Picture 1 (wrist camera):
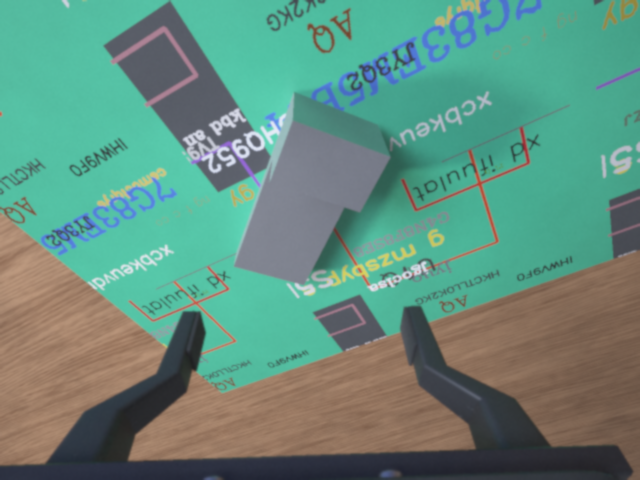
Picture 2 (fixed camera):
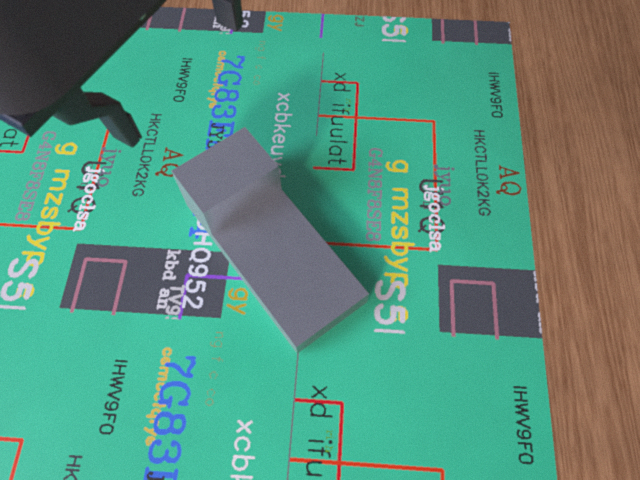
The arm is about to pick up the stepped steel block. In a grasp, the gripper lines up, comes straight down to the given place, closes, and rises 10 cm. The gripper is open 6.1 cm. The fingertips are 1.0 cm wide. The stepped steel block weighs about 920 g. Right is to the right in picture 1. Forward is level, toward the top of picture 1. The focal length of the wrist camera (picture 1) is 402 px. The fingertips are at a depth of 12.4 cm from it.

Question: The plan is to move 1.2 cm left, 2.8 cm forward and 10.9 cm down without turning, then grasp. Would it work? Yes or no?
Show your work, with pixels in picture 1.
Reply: Open fingertips: (213, 106) and (340, 105)
Their height above the table: 1.8 cm
Way in: clear.
The fingers overlap it by 2.2 cm from their tips.
They meet a corner or a slope.
That's too steep for friction to hold.
Answer: No
